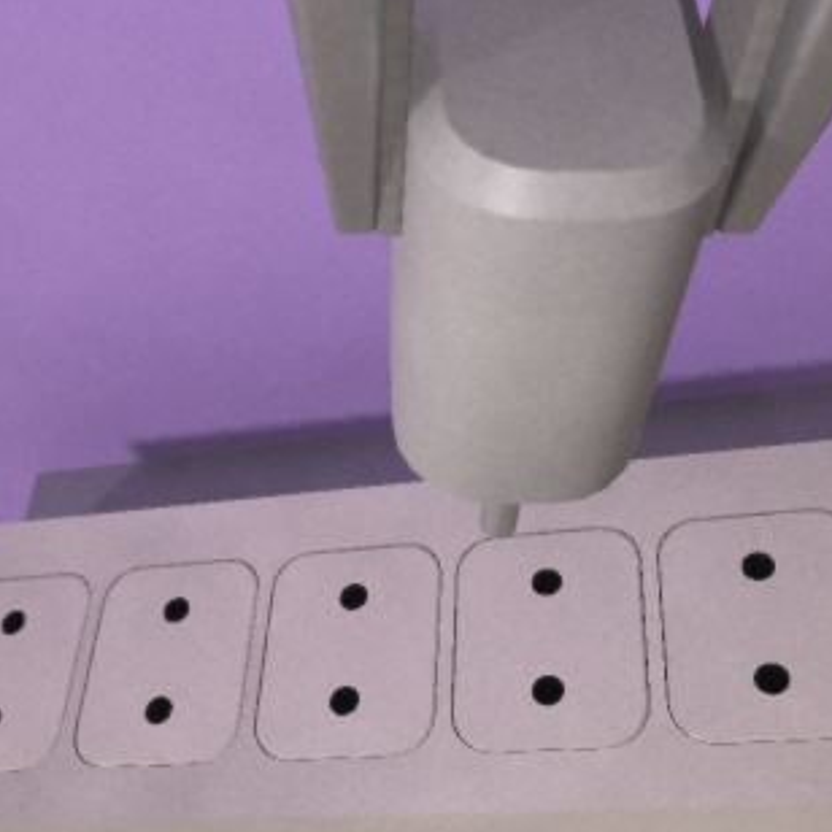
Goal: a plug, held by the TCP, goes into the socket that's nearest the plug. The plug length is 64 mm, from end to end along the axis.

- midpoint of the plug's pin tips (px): (491, 457)
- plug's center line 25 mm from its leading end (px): (513, 329)
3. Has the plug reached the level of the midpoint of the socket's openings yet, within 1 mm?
no
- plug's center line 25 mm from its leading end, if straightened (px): (441, 329)
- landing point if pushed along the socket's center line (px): (575, 669)
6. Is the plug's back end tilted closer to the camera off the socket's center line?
yes
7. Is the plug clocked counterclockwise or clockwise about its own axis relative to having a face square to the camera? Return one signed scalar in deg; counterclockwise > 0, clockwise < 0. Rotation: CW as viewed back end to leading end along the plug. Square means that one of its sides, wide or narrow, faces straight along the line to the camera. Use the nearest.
+11.7
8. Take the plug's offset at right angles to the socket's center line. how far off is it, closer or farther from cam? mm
closer, 7.4 mm
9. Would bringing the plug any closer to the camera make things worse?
Yes
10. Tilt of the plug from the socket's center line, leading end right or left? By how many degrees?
16.5° left
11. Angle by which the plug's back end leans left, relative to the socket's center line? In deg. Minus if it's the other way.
-16.5
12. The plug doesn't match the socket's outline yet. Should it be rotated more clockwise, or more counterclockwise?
It should be rotated more clockwise.
